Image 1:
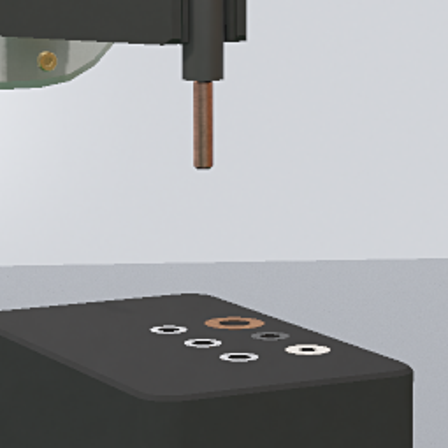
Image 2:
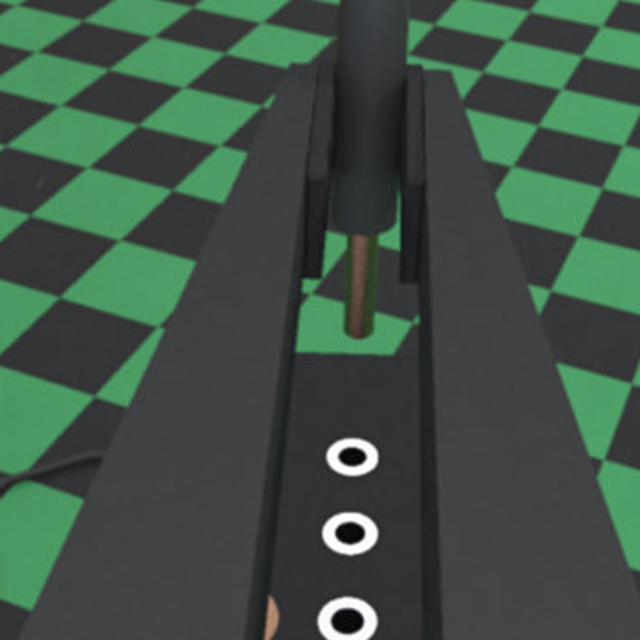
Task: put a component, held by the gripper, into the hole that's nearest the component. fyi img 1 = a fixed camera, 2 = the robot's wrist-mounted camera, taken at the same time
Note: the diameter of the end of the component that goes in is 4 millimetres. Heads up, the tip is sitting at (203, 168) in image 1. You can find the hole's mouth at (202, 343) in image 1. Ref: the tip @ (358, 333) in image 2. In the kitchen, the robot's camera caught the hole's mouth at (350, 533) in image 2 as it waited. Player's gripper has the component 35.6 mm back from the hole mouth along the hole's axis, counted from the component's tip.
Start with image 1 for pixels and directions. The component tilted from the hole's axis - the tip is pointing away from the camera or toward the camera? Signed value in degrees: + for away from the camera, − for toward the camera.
0
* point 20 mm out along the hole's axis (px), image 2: (355, 425)
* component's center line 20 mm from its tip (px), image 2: (364, 203)
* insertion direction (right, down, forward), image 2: [-0.06, 0.88, 0.47]
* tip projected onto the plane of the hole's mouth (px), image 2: (349, 532)
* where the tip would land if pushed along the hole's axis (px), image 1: (204, 343)
